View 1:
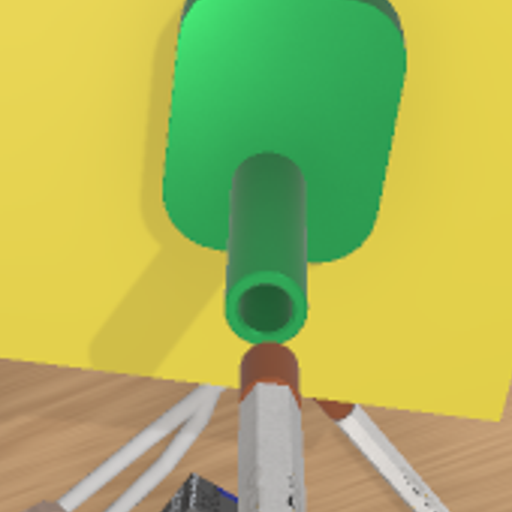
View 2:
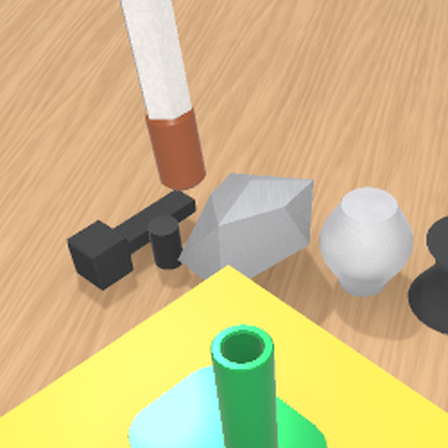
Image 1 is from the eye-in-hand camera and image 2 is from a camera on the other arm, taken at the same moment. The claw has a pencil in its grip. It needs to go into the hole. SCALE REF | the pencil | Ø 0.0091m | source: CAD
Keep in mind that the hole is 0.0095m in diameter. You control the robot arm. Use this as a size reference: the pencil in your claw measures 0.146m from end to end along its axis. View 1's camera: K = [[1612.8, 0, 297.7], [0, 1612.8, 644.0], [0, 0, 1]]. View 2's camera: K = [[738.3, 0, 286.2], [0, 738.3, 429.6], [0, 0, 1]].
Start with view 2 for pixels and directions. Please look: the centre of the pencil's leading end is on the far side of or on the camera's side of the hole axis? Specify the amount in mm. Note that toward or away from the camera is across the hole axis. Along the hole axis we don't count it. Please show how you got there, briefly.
View 2: leading end at [184, 180], hole at [242, 346]
View 1: leading end at [269, 366], hole at [266, 310]
Let g be the gap along the axis, d the offset away from view 2's camera, and s the offset to the right in view 2
s ≈ -8.0 mm
In view 2 it looks 33.4 mm out along the axis: 0.68 g + 0.73 d + 0.02 s = 33.4
In view 1 it looks 8.4 mm out along the axis: 0.48 g - 0.62 d + 0.62 s = 8.4
Solving: g = 39.6 mm, d = 9.1 mm
So: Far side, 9.1 mm
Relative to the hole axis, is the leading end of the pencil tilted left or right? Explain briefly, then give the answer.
Leading end at [184, 180]
30 mm back along its center line: [149, 17]
If it were straight, that would be at [160, 23]
The difference has a component of 11.3 px left
At about 6.08 px/mm, that's 11.3 / 6.08 = 1.9 mm
Its tail end leans asin(1.9 / 30) = 4° that way, so its leading end points right
So: Right
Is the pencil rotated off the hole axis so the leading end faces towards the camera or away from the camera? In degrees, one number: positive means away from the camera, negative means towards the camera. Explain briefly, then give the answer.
If it were straight, the pencil would be seen about 55° from end-on
It's seen about 60° from end-on
Its tail end leans 60 - 55 = 5° away from the camera, so its leading end points towards the camera
So: -5
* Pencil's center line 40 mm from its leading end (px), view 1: [271, 493]
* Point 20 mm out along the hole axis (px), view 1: [264, 369]
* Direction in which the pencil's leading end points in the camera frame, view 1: [-0.02, -0.57, 0.82]
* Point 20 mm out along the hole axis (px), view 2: [236, 282]
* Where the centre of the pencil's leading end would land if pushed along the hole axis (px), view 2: [205, 322]
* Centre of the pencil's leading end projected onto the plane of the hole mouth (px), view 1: [271, 247]
